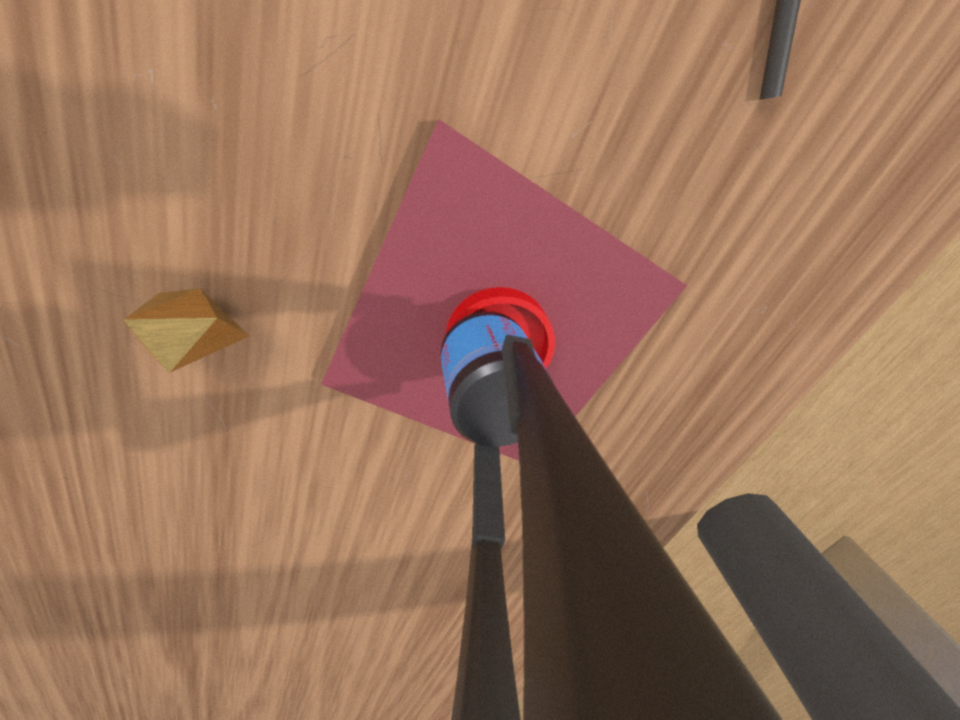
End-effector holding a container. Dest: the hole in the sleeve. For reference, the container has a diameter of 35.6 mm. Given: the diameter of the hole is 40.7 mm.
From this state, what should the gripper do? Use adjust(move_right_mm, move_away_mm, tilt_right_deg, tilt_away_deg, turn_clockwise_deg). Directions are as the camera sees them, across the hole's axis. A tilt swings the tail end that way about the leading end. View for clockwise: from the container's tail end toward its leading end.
adjust(7.1, 2.6, -6, -2, 0)
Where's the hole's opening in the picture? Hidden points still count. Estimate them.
(500, 348)
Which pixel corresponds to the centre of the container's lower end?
(483, 349)
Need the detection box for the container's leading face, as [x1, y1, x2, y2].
[445, 314, 520, 380]
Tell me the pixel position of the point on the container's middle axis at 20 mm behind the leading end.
(492, 375)
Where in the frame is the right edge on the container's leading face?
(519, 339)
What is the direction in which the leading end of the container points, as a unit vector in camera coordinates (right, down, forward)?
[-0.17, -0.51, 0.84]
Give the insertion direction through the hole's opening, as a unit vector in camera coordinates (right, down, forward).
[-0.07, -0.50, 0.86]
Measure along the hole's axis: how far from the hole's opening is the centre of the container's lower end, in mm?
1.8 mm
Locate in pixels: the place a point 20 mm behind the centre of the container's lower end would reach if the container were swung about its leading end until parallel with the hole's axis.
(487, 374)
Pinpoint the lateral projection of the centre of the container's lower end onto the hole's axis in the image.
(501, 350)
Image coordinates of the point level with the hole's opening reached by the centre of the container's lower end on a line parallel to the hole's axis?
(482, 346)
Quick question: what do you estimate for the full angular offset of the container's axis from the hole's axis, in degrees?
6
